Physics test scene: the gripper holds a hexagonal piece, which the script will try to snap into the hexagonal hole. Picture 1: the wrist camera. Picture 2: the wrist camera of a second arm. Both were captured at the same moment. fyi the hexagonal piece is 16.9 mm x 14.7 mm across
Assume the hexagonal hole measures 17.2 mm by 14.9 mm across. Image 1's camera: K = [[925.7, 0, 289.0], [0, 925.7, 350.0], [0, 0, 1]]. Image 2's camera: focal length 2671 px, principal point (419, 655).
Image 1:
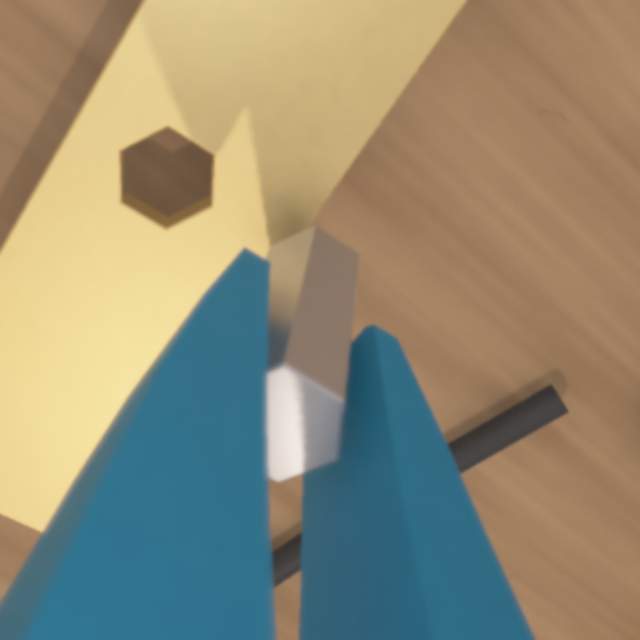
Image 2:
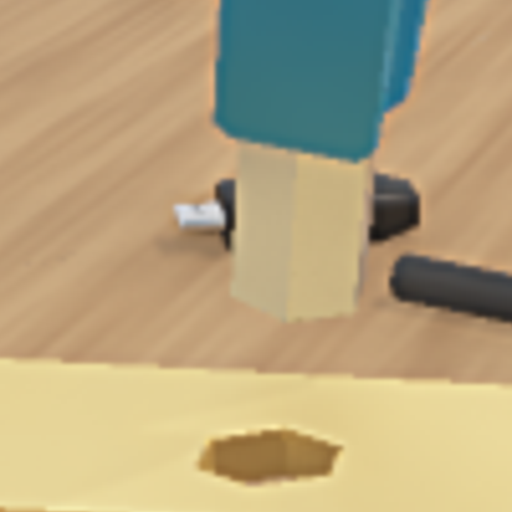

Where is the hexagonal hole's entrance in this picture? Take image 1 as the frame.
(167, 179)
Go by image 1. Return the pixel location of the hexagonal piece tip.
(313, 273)
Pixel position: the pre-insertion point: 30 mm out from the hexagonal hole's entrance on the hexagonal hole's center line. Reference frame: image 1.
(160, 242)
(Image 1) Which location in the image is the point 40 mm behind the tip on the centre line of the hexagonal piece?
(286, 395)
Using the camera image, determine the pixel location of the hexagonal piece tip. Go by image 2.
(298, 289)
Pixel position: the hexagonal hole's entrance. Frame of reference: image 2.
(269, 454)
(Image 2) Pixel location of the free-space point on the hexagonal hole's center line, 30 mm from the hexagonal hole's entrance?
(260, 192)
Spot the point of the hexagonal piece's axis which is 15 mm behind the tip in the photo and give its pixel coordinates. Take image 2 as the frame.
(306, 175)
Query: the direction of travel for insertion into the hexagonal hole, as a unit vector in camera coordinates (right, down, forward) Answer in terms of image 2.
[0.01, 0.89, 0.46]
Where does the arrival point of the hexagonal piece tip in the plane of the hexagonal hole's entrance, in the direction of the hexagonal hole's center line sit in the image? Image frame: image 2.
(300, 366)
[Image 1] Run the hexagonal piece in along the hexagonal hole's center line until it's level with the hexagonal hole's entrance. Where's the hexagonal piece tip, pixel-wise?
(306, 252)
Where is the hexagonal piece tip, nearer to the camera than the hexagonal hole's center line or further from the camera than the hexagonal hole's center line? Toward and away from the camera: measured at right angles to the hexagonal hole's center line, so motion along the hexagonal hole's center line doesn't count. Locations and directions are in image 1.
Further
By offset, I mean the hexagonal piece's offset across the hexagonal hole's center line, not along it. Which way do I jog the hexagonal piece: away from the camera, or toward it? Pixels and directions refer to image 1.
toward
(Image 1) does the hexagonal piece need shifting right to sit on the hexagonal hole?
no
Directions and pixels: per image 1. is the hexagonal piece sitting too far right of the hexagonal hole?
yes
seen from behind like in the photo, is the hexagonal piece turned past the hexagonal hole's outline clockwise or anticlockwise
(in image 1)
anticlockwise
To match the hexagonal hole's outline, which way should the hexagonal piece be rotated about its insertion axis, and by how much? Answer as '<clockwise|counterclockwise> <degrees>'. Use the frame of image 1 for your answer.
clockwise 2
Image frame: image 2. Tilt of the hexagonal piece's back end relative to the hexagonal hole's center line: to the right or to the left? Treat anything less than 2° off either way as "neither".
Right
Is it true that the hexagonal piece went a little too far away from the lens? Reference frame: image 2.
Yes
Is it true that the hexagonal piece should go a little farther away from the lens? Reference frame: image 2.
No
